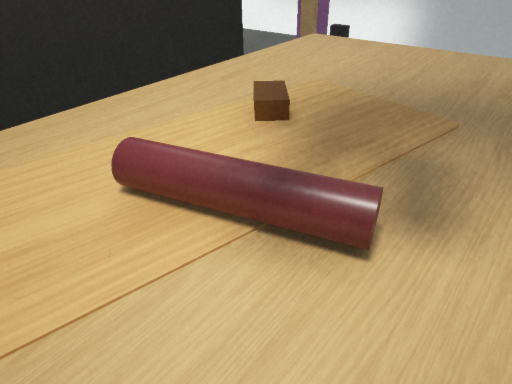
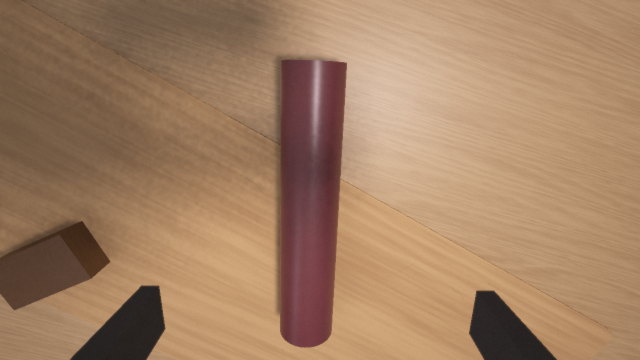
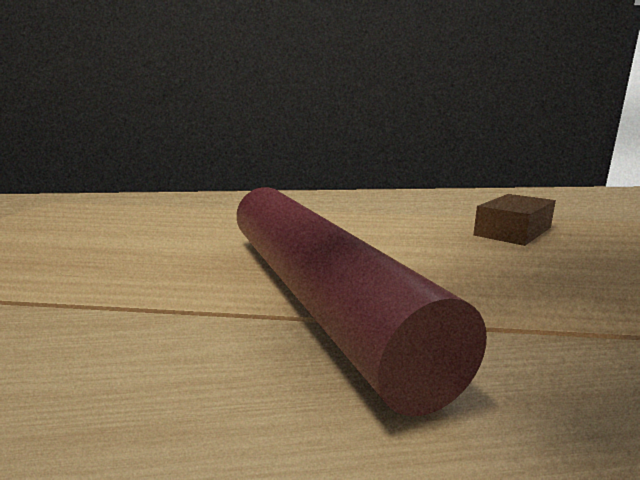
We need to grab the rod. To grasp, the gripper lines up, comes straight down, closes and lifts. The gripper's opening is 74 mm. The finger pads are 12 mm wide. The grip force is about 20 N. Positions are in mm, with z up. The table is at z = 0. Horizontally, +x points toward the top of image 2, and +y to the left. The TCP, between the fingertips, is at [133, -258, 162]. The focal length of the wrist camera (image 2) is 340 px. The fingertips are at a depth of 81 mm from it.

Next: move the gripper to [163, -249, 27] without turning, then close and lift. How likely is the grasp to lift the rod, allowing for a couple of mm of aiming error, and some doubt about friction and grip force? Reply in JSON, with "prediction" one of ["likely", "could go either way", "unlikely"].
{"prediction": "could go either way"}

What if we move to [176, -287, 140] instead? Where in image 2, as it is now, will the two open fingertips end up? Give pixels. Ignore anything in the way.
[285, 115] and [564, 119]

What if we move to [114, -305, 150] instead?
[350, 337] and [604, 341]

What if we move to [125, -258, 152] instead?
[183, 309] and [452, 313]

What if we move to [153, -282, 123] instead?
[279, 181] and [502, 184]

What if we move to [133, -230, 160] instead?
[51, 301] and [352, 306]

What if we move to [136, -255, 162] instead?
[147, 298] and [460, 302]
